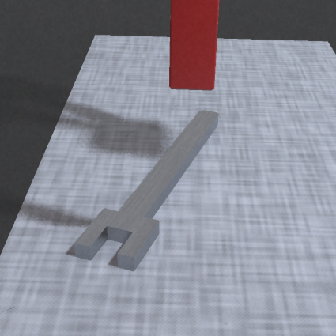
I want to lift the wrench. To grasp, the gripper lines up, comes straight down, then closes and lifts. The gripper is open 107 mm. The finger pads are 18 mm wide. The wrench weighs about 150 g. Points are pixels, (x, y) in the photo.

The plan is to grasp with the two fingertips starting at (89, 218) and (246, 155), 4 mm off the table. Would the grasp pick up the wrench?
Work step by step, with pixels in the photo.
Way in: a finger hits the wrench at (96, 220).
Answer: No.
